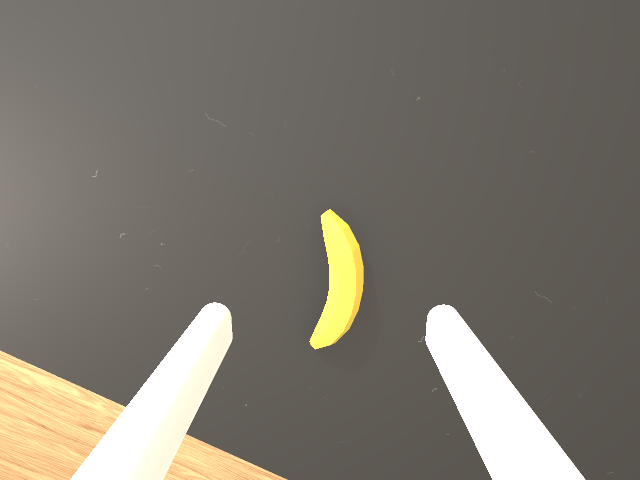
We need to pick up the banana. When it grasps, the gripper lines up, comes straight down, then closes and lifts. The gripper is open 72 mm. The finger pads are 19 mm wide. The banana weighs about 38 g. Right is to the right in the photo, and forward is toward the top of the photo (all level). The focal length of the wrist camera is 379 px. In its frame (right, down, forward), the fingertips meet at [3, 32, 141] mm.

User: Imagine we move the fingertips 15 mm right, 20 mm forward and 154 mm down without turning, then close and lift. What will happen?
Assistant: It slips out as the fingers close.

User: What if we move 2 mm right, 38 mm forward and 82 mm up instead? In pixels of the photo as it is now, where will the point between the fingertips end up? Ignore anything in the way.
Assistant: [340, 353]

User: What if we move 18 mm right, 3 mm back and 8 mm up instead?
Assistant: [378, 344]

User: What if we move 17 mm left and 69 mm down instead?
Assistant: [298, 267]

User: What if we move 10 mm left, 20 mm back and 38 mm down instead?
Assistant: [307, 327]

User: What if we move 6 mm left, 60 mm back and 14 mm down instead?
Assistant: [315, 433]

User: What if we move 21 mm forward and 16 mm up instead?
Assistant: [328, 290]

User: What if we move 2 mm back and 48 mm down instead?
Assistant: [329, 285]

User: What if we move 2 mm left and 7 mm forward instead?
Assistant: [322, 308]
